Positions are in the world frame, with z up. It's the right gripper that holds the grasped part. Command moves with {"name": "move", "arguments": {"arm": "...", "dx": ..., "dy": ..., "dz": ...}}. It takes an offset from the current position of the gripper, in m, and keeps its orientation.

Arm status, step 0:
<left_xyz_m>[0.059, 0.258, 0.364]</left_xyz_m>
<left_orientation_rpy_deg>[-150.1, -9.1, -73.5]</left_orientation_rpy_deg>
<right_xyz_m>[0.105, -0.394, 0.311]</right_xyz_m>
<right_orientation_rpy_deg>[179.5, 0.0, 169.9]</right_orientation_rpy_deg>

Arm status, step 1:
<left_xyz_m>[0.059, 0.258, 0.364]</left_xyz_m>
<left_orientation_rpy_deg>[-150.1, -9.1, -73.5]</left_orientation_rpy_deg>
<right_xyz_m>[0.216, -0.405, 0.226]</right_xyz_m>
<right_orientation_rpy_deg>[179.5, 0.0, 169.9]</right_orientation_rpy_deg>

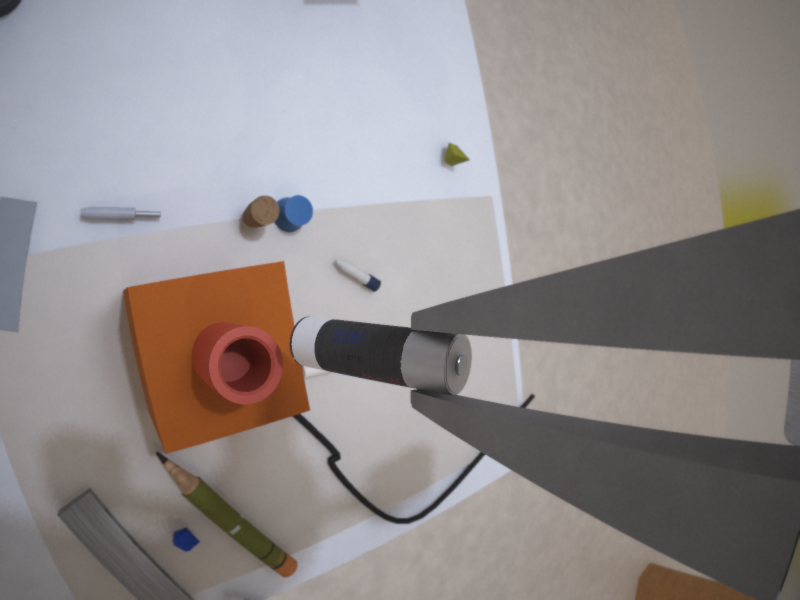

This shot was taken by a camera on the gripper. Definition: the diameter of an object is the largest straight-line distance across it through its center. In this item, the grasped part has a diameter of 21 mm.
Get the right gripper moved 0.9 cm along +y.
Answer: {"name": "move", "arguments": {"arm": "right", "dx": 0.000, "dy": 0.009, "dz": 0.000}}
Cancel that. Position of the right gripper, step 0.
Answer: [0.105, -0.394, 0.311]
